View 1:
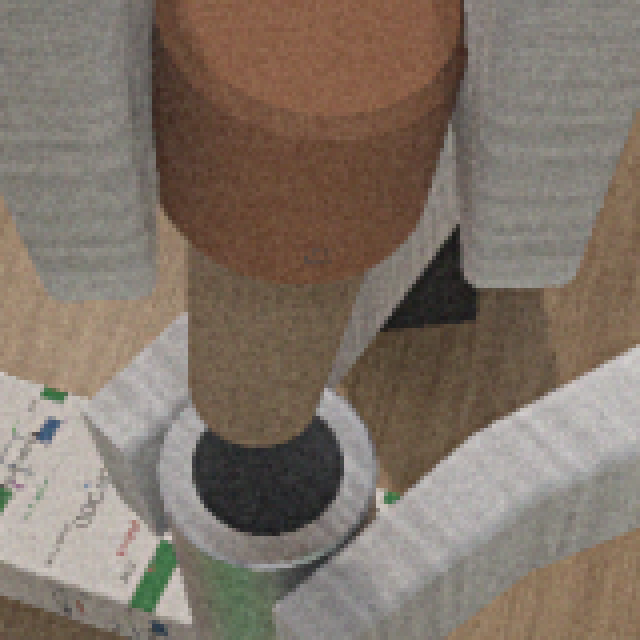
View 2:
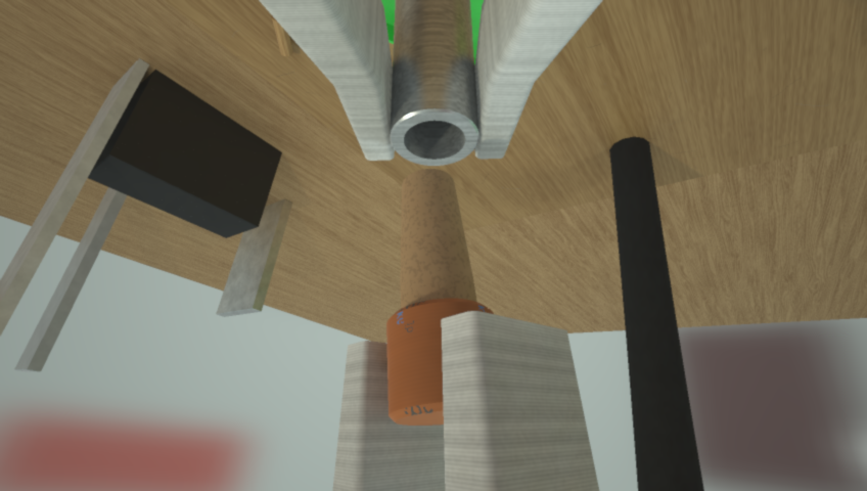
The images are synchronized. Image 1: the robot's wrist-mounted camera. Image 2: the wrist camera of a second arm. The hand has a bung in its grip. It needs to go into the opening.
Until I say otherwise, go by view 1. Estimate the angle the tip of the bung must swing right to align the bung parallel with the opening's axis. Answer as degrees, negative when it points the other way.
7
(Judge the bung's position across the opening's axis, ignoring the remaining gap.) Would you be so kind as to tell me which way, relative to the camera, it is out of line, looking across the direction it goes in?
Away from the camera
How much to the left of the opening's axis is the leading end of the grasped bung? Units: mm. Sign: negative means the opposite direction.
0.4
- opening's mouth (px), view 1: (267, 466)
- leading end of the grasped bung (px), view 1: (254, 387)
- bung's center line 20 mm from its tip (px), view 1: (276, 253)
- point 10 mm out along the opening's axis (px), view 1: (262, 415)
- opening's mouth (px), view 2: (434, 141)
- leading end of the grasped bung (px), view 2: (428, 186)
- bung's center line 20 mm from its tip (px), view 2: (435, 269)
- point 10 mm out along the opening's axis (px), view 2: (435, 178)
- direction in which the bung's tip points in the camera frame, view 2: [-0.08, -0.87, 0.49]
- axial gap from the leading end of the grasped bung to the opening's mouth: 12.2 mm
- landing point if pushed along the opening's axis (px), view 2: (427, 139)
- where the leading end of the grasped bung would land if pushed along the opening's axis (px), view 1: (261, 451)
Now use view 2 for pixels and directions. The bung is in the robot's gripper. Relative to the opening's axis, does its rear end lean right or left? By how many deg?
4 degrees right
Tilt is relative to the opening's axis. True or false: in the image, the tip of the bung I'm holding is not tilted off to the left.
False
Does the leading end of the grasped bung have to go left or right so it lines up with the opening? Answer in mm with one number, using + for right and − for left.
1.5
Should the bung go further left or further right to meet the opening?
right
